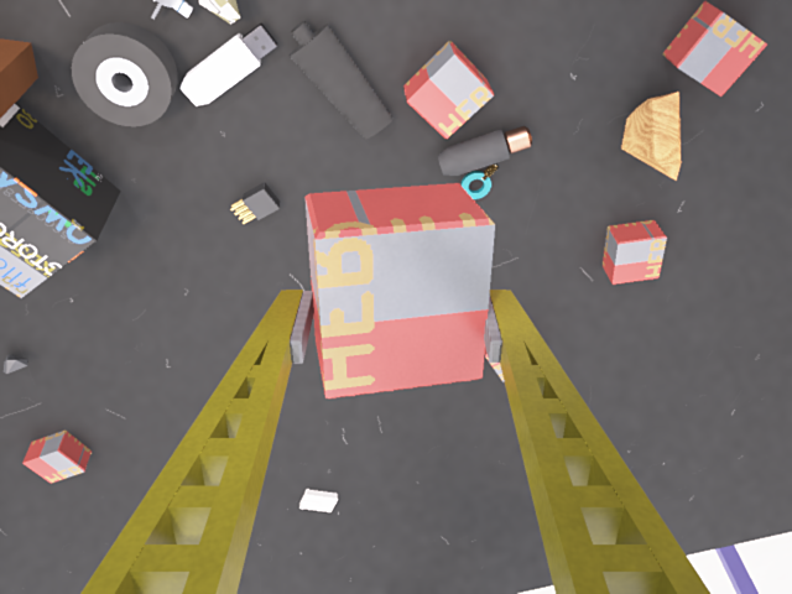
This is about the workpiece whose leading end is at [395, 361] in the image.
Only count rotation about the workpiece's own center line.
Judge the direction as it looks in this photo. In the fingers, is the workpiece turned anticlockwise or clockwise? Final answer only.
Anticlockwise
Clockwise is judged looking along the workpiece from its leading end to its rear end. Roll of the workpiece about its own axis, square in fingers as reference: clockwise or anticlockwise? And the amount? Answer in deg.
Clockwise, 12°
